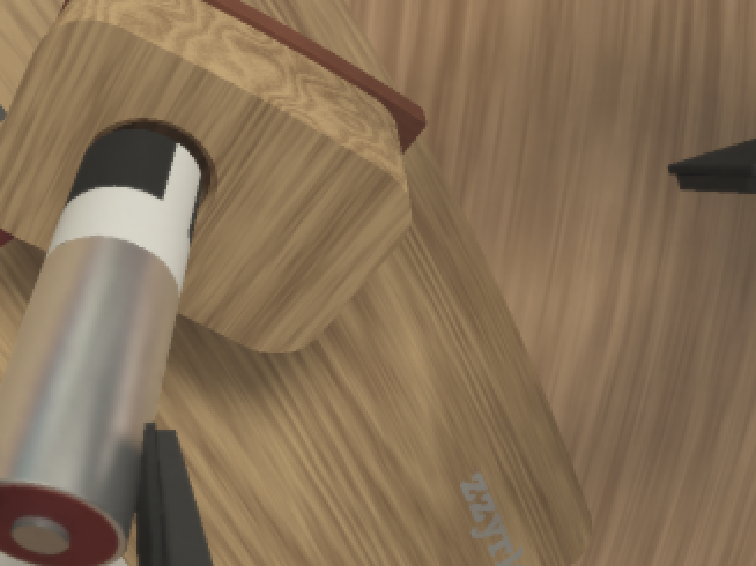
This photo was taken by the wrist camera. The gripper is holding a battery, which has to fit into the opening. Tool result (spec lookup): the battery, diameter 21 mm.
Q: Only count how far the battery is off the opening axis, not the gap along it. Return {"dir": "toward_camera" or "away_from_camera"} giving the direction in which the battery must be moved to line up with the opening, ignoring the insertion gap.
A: {"dir": "away_from_camera"}
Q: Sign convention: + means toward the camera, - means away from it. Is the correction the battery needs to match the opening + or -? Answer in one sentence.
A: The correction is -.
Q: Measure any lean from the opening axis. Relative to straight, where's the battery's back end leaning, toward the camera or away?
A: It's leaning away from the camera.
